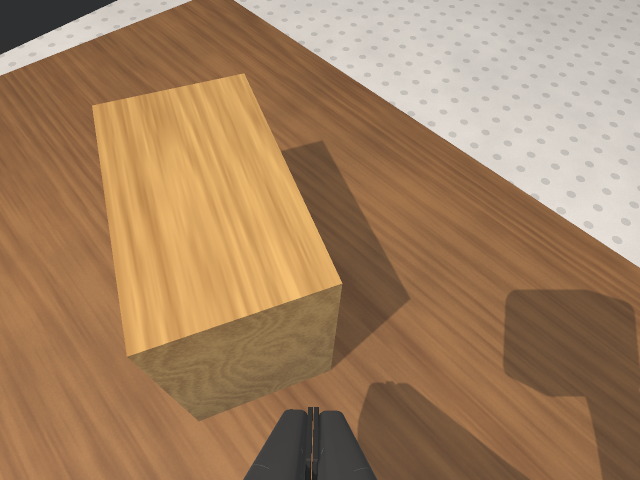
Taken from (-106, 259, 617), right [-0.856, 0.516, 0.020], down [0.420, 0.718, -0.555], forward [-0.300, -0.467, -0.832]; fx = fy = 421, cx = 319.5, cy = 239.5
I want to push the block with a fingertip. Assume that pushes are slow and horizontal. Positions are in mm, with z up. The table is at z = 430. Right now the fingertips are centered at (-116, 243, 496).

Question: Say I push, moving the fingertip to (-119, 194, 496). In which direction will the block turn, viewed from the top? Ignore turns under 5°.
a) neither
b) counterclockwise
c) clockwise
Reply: a
